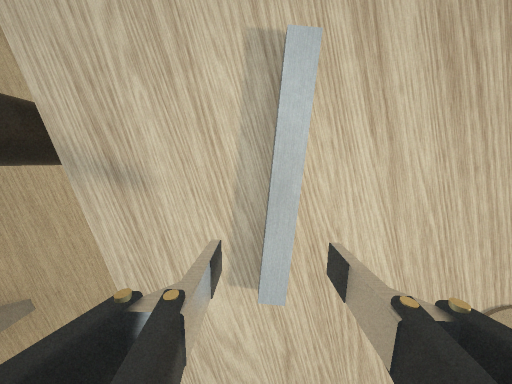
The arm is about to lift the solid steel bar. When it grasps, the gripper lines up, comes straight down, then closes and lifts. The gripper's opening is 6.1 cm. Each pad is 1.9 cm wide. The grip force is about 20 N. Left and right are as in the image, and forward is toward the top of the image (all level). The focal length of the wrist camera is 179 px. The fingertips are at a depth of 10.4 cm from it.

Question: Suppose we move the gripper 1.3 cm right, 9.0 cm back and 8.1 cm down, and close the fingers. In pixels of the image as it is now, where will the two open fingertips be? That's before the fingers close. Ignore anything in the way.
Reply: (250, 293) and (306, 295)

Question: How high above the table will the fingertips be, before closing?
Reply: 0.5 cm

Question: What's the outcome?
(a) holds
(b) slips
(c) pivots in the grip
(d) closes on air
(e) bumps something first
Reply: c
